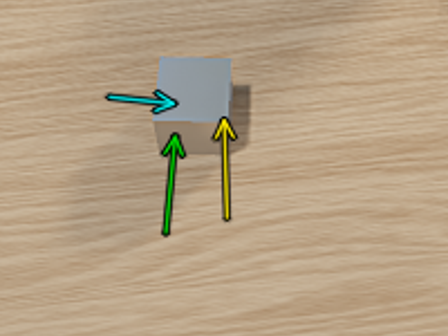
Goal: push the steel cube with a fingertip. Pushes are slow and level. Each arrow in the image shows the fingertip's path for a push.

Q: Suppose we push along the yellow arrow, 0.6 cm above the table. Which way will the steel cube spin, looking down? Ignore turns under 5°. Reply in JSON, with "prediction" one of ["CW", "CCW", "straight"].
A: {"prediction": "CCW"}

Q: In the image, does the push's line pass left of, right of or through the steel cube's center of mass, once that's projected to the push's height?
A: Right of it

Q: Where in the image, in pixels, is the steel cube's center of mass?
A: [195, 106]

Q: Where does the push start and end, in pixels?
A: From [227, 218] to [224, 120]
